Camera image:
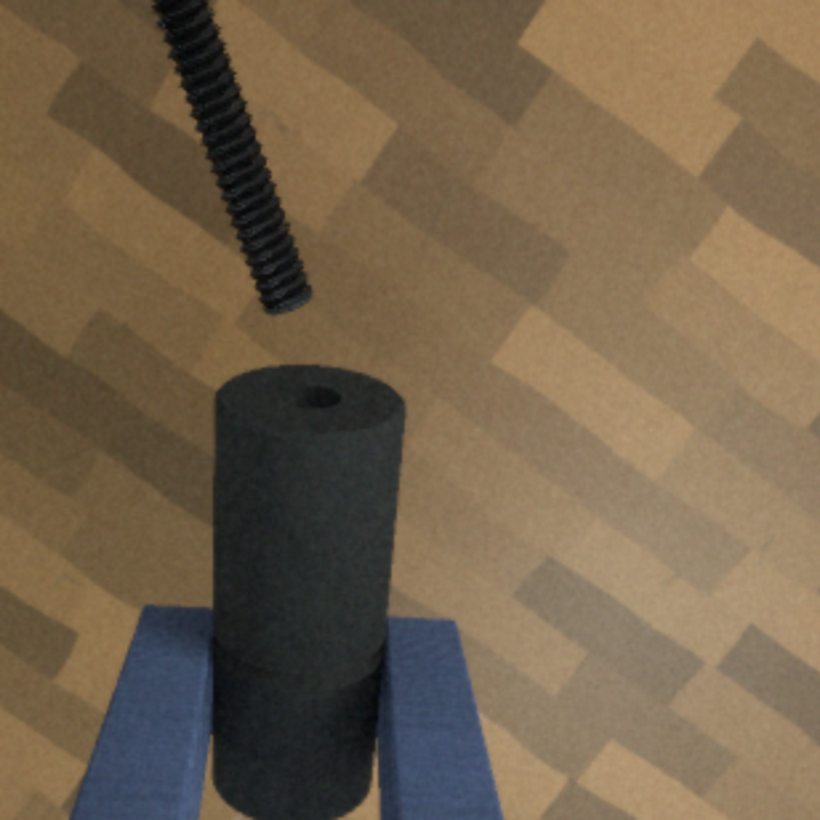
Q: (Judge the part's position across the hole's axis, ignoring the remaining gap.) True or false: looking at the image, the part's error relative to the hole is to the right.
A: False
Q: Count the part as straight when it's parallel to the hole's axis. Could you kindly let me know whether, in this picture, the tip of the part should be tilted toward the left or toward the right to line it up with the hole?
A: The tip should be tilted toward the left.
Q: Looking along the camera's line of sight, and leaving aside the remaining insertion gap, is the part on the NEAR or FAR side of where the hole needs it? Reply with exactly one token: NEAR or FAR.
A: NEAR
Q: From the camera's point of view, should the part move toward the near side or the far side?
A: Toward the far side.
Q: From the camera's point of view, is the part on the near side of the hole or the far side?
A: The near side.
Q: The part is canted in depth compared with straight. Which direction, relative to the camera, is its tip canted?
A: Away from the camera
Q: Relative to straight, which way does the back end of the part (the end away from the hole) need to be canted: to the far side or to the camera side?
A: Far side
